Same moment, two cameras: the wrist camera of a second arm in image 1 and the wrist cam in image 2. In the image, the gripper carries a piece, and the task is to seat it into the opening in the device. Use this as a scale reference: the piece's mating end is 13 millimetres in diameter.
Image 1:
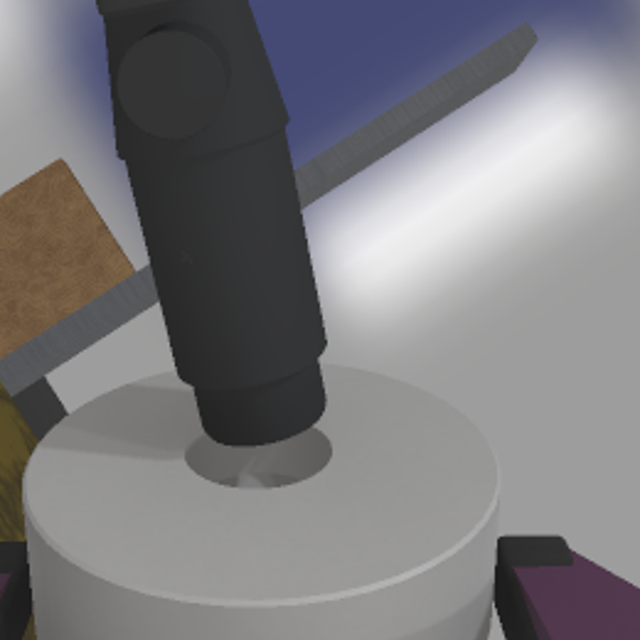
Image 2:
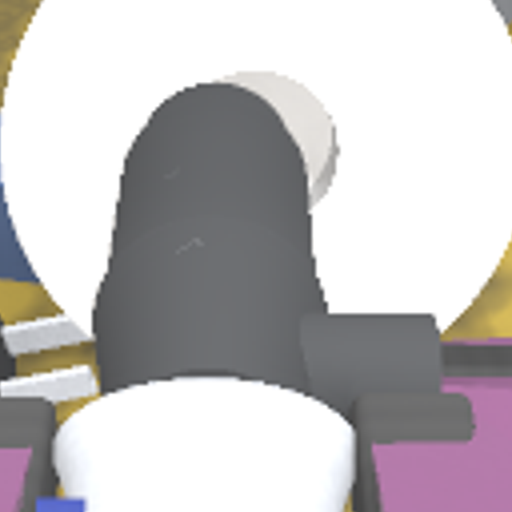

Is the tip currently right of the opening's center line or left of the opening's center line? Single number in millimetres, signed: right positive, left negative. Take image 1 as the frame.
0.8
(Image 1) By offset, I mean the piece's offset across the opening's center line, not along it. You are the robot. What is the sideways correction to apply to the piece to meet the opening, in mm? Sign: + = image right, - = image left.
-0.8 mm
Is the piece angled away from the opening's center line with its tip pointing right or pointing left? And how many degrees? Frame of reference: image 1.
11° right
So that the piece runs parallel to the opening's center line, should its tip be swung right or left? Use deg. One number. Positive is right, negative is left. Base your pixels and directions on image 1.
-11
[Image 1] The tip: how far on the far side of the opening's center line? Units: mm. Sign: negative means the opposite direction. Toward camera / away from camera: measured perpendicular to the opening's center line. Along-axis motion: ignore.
3.5
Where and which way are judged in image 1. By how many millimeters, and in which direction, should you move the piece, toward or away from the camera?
3.5 mm toward the camera
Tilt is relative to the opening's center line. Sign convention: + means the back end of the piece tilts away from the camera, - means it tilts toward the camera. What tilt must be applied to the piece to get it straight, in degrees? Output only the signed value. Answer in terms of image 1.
-2
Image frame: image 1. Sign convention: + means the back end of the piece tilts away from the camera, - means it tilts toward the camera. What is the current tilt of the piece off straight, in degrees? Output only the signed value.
+2
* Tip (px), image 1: (265, 417)
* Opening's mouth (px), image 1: (258, 449)
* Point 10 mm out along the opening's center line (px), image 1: (257, 358)
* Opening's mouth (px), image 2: (254, 152)
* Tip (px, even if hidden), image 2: (215, 149)
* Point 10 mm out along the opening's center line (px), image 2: (260, 181)
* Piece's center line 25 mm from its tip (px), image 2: (211, 290)
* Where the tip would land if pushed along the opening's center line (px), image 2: (214, 144)
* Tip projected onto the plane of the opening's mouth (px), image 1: (265, 433)
